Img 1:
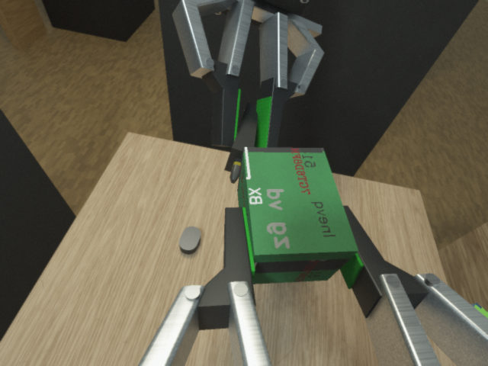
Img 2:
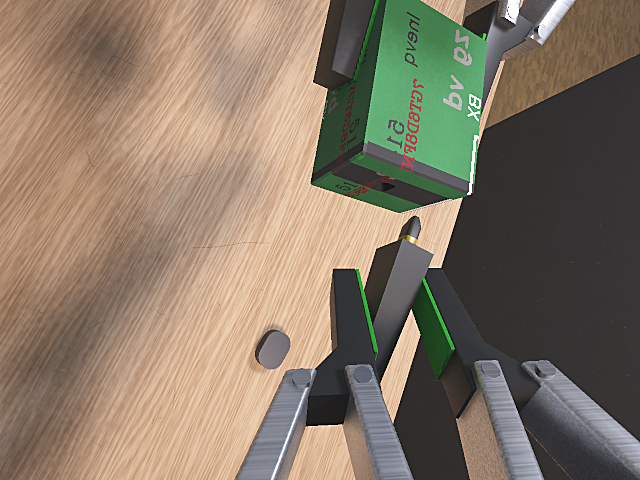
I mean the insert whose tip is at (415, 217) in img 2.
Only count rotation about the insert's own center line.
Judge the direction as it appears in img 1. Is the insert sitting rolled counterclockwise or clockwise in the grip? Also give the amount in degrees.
counterclockwise, 12 deg
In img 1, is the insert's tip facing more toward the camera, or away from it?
toward
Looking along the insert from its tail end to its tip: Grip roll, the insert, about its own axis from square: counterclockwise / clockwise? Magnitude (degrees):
clockwise, 12 deg
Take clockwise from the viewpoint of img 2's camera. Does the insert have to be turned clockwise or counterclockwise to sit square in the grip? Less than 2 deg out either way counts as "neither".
counterclockwise
